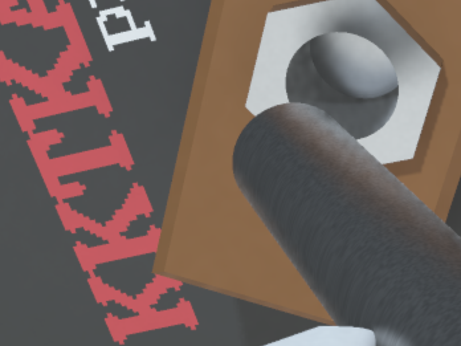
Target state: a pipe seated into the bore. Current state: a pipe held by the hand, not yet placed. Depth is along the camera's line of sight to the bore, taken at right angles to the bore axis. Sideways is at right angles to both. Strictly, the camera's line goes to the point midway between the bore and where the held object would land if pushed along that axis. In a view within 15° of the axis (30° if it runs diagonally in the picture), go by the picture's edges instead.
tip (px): (290, 159)
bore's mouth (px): (342, 87)
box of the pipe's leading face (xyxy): [232, 102, 346, 214]
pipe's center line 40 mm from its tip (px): (422, 309)
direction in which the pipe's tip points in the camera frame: [-0.42, -0.35, 0.84]
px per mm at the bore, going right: 8.3
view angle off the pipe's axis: 24 deg
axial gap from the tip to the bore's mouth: 20.3 mm
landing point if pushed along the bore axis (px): (323, 98)

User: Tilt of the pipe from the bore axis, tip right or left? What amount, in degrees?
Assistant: left, 22 deg

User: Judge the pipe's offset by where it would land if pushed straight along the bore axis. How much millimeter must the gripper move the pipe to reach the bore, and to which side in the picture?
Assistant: 1.3 mm to the right

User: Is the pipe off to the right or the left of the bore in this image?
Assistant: The left

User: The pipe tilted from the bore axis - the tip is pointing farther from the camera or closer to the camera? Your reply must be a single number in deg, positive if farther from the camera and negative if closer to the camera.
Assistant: 16

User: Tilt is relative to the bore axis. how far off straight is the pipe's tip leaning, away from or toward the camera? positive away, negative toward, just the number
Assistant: +16°

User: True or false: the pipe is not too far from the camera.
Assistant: False

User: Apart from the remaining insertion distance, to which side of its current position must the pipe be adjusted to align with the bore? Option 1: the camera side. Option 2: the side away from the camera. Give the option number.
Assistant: 1
